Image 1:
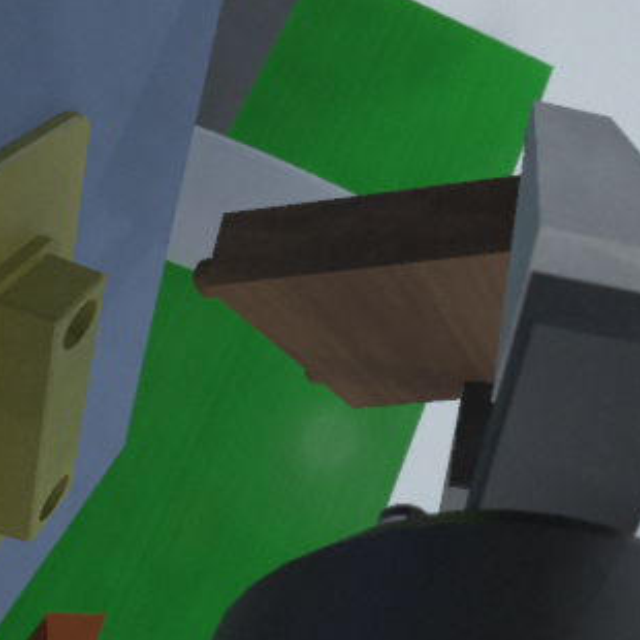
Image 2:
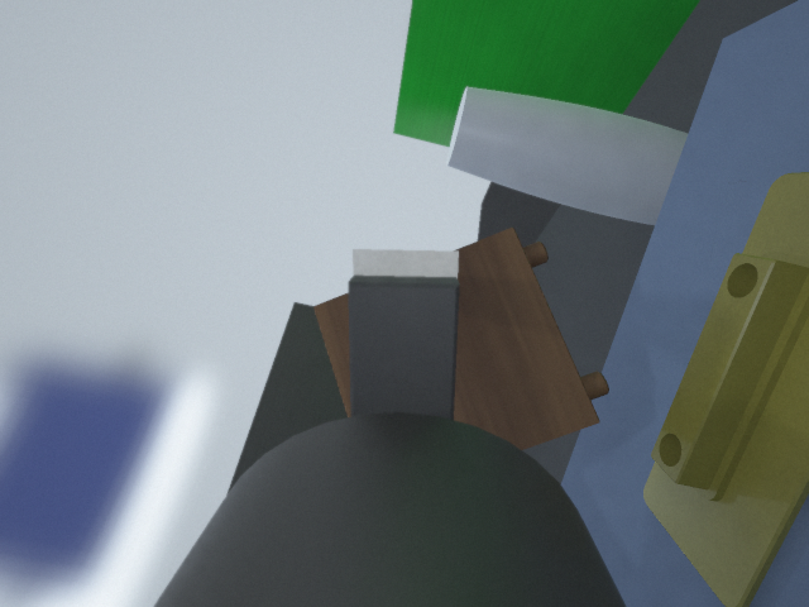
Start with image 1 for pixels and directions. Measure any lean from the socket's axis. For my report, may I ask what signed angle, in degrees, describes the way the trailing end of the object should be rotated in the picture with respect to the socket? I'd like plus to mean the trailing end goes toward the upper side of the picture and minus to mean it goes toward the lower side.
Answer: -21°
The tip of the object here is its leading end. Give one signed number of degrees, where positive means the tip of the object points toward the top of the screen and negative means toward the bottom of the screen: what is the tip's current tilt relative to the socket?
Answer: -21
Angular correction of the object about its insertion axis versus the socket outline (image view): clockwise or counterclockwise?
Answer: clockwise
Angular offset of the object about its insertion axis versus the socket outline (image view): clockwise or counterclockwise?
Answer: counterclockwise
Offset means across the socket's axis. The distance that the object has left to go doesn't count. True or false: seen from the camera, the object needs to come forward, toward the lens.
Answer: True
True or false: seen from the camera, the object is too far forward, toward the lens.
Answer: False
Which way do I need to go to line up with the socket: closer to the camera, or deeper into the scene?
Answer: Closer to the camera.
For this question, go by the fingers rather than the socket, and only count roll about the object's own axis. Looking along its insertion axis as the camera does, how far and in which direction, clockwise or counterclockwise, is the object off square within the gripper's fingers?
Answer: It's 26° counterclockwise off square in the fingers.
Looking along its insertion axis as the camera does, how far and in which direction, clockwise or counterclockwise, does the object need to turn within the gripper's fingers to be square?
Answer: It needs to turn 26° clockwise in the fingers.
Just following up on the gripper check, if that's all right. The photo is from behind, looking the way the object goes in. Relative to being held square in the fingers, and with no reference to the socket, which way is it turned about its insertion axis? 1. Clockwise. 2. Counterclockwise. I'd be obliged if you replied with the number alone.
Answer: 2
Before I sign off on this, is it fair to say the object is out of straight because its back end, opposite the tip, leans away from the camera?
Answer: No
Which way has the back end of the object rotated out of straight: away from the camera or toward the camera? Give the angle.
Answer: Toward the camera, 28°
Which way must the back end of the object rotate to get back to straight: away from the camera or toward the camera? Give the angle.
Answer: Away from the camera, 28°
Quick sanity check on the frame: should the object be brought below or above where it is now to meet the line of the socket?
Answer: Below
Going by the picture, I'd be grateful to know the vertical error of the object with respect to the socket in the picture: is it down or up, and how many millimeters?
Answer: Up, 23.4 mm
